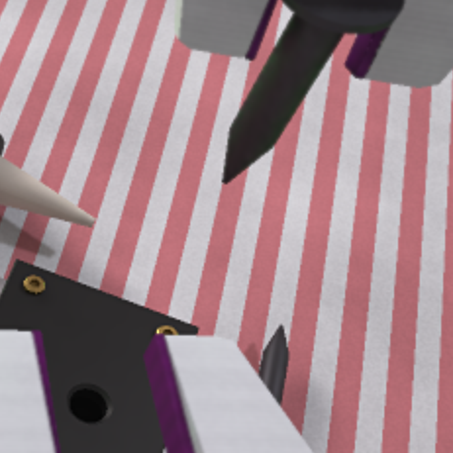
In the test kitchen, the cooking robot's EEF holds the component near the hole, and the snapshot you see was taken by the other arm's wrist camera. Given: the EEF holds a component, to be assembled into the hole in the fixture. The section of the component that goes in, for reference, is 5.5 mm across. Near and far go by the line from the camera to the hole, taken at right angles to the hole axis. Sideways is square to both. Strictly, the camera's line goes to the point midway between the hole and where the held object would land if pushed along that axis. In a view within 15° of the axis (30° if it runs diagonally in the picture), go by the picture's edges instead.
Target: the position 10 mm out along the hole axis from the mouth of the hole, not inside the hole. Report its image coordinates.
[104, 377]

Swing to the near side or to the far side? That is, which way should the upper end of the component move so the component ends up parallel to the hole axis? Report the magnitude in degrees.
0 degrees

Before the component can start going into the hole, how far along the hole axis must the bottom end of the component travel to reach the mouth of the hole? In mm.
63 mm

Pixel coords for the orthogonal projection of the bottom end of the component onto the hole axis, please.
[221, 178]

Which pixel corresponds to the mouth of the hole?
[89, 403]

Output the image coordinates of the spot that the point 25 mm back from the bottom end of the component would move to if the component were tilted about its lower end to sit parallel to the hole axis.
[321, 18]

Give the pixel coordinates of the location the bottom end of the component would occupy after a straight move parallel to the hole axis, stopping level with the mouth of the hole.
[92, 405]

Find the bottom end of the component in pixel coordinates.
[225, 181]
